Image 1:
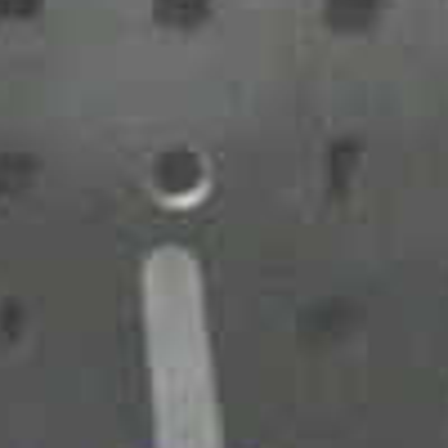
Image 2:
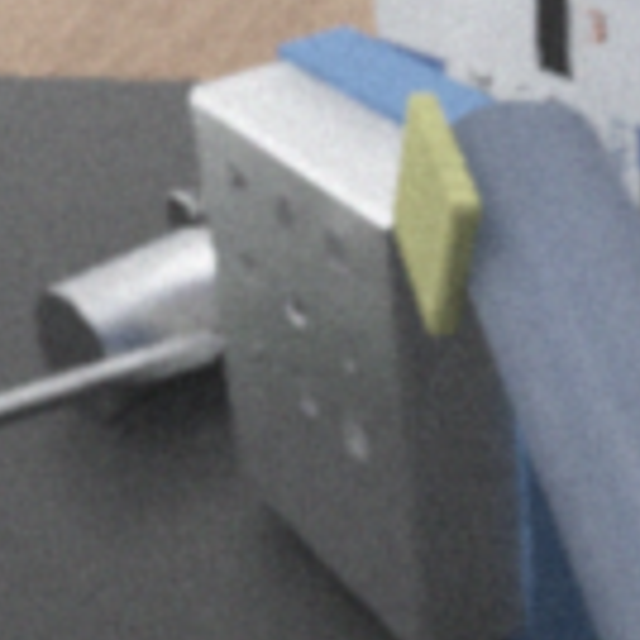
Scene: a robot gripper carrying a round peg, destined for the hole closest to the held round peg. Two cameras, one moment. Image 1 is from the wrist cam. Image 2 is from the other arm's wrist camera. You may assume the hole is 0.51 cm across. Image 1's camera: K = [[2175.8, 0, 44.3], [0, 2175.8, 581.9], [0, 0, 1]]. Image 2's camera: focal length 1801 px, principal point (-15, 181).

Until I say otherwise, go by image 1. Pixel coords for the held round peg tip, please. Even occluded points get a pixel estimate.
(168, 258)

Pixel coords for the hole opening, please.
(178, 174)

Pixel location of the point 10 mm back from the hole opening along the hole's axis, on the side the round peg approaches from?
(186, 221)

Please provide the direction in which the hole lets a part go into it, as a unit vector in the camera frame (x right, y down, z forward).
[-0.02, -0.55, 0.83]

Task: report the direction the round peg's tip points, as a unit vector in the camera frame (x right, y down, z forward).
[0.00, -0.55, 0.84]

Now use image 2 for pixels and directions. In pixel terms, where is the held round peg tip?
(223, 340)

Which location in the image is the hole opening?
(295, 306)

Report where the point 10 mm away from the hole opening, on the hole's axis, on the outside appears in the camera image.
(236, 326)

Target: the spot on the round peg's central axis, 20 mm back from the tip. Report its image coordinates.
(101, 379)

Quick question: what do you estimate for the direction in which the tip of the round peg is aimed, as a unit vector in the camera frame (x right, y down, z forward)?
[0.94, -0.27, 0.23]

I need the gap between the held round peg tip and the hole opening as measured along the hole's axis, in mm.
12

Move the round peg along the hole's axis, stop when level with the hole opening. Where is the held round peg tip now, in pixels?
(291, 316)

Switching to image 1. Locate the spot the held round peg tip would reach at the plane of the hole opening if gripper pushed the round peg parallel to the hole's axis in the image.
(159, 202)

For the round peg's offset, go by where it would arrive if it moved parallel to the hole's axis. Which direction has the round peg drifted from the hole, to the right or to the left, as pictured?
It has drifted to the left.

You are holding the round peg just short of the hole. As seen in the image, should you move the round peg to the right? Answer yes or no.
Yes

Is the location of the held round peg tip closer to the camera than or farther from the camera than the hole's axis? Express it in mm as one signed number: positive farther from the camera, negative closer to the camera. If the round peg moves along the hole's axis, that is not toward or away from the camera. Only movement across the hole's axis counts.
2

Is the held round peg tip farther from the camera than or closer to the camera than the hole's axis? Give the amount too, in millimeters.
2 mm farther

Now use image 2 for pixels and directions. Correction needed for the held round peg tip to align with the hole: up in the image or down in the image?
up

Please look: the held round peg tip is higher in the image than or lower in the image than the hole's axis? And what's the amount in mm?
1 mm lower

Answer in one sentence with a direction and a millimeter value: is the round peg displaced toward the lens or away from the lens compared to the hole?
It is displaced 3 mm away from the lens.
